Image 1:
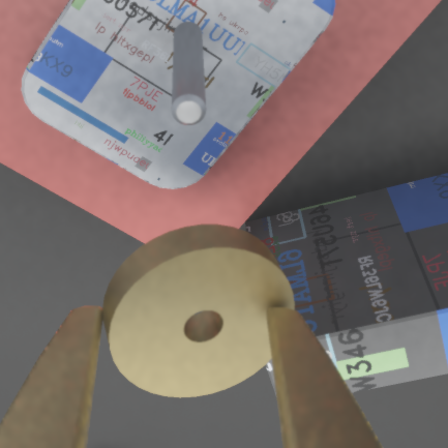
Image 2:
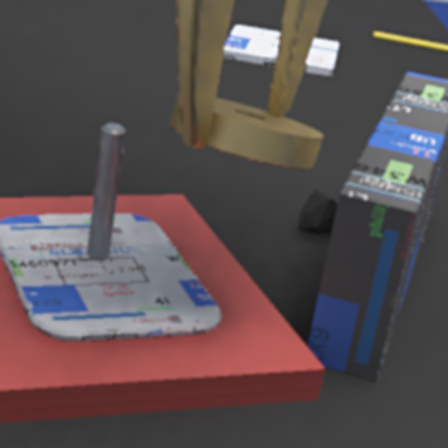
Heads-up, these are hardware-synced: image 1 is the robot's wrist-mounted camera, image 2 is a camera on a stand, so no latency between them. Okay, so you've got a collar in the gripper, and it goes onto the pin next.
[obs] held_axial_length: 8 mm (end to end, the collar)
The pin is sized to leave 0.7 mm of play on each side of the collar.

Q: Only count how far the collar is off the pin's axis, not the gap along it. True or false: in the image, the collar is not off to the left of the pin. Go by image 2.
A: True
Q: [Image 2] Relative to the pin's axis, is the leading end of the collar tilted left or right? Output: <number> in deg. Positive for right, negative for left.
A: -8
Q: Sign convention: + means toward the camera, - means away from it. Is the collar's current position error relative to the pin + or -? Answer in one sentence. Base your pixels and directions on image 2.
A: The error is +.
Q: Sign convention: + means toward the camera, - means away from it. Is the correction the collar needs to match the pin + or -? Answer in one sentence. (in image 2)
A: The correction is -.
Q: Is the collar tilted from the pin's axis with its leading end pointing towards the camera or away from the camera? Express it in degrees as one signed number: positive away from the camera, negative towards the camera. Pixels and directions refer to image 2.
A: -12
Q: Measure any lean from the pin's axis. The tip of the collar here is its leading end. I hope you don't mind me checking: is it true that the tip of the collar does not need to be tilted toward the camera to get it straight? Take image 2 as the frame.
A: Yes
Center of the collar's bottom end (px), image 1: (193, 299)
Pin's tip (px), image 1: (188, 112)
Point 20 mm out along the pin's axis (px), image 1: (189, 166)
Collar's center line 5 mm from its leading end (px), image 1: (199, 315)
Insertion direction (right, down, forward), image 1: [0.04, -0.48, 0.88]
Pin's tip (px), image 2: (114, 126)
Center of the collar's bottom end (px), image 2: (240, 145)
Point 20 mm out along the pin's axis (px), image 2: (122, 57)
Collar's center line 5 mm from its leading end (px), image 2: (246, 126)
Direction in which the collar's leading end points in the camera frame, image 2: [-0.26, 0.95, 0.19]
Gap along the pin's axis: 7.5 mm
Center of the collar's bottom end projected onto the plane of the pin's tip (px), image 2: (236, 172)
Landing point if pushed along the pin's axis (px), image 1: (192, 276)
